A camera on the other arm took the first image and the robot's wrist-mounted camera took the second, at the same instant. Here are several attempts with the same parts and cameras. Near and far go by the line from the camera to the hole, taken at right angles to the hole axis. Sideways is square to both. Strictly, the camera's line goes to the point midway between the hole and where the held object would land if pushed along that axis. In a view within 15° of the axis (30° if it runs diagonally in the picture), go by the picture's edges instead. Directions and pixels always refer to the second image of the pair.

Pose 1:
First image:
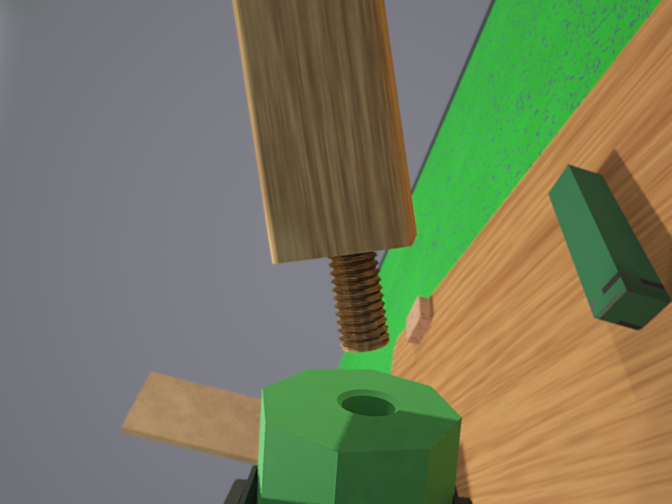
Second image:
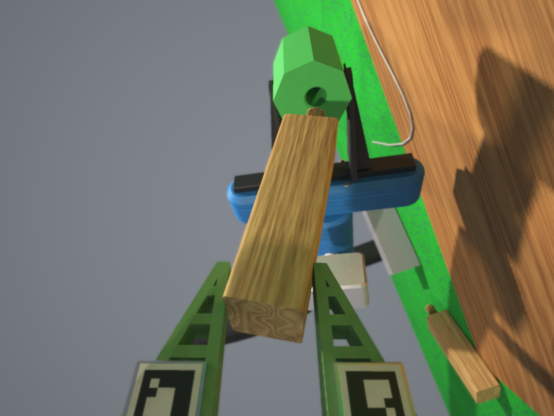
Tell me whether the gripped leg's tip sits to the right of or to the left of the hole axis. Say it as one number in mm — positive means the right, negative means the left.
-1.7

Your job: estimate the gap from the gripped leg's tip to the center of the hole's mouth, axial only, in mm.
12.5 mm

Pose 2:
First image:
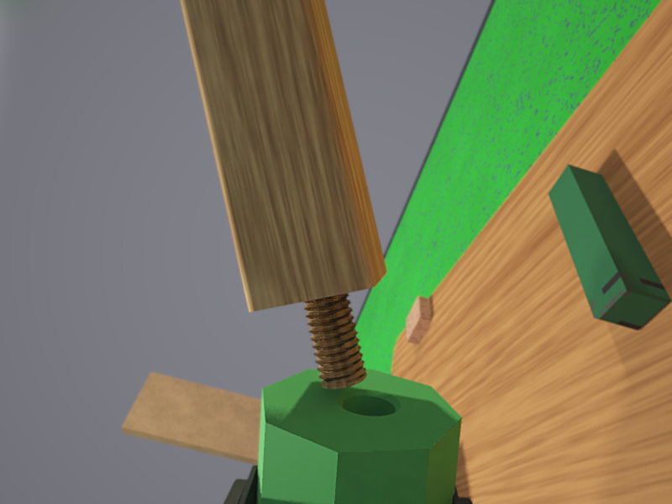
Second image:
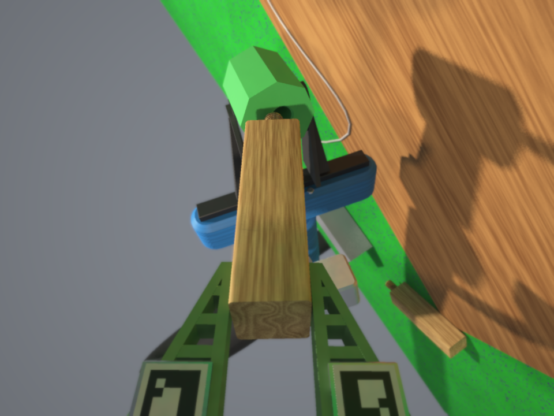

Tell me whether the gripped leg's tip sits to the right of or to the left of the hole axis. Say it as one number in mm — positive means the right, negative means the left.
-4.5

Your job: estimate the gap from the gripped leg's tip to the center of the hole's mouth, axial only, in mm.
3.3 mm

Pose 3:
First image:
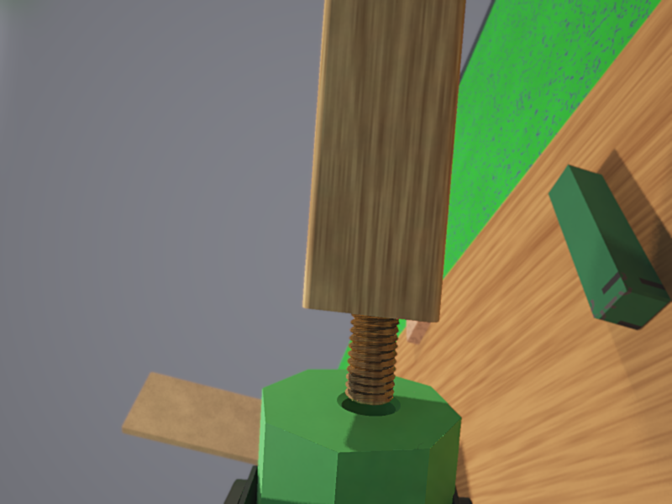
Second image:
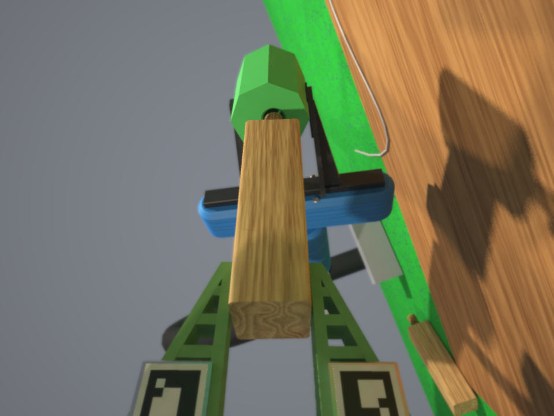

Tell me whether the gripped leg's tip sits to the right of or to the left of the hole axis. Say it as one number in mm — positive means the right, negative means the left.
0.0

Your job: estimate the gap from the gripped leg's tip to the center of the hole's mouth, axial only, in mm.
1.3 mm

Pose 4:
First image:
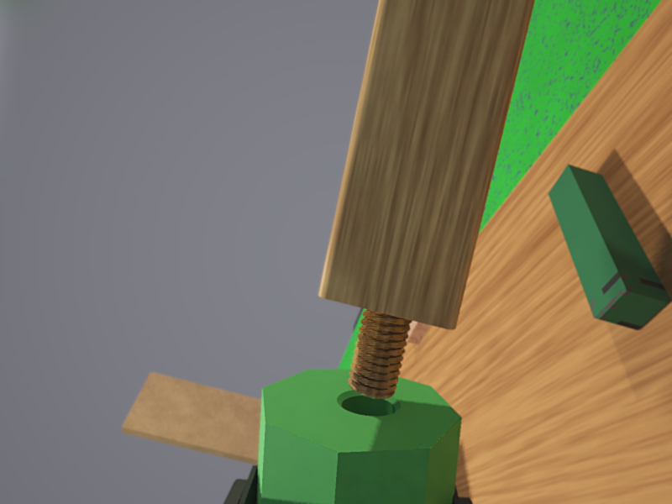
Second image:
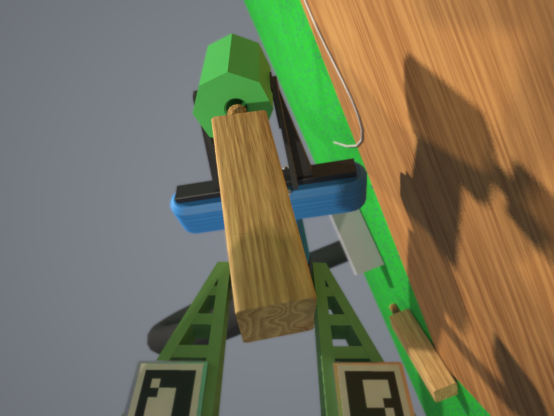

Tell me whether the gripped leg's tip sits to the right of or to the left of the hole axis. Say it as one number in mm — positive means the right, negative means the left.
0.3

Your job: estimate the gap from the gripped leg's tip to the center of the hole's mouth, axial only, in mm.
3.0 mm

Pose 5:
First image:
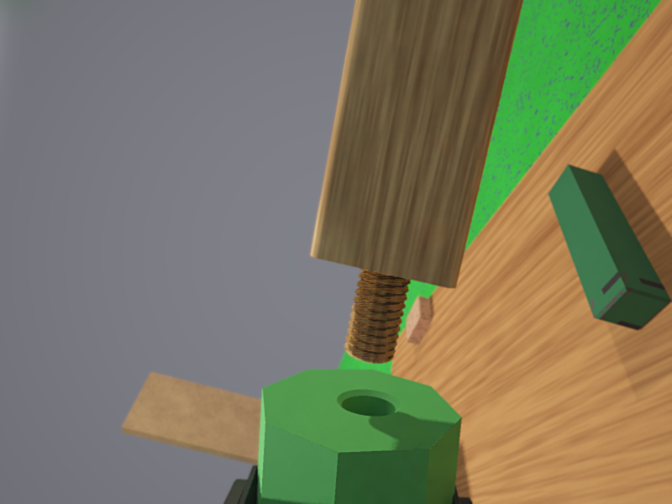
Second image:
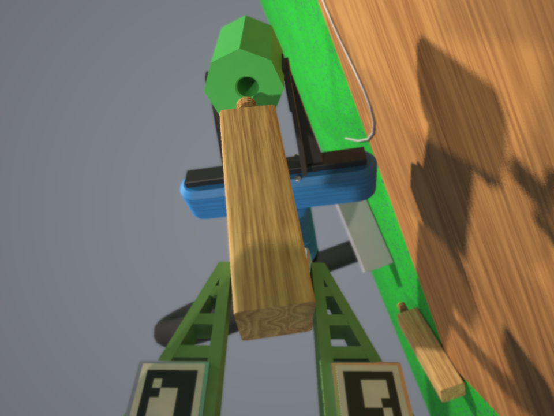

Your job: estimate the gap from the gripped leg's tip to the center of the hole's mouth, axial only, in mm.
11.2 mm
